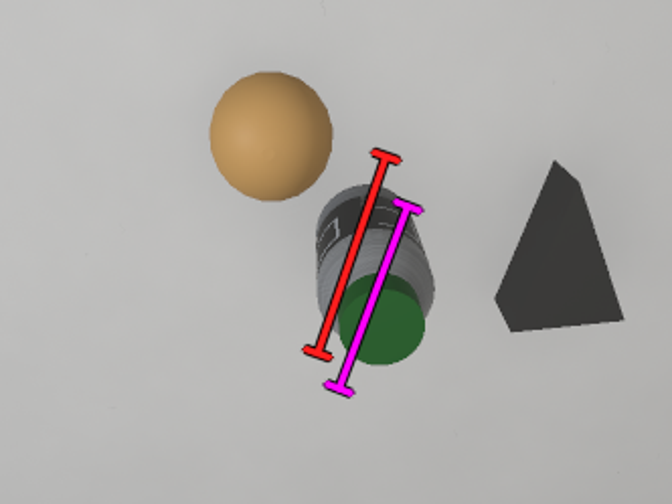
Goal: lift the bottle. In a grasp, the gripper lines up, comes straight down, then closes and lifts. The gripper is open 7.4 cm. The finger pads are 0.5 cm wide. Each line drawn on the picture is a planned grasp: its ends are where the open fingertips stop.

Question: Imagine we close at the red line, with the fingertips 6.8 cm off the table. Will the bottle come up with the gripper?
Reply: No.
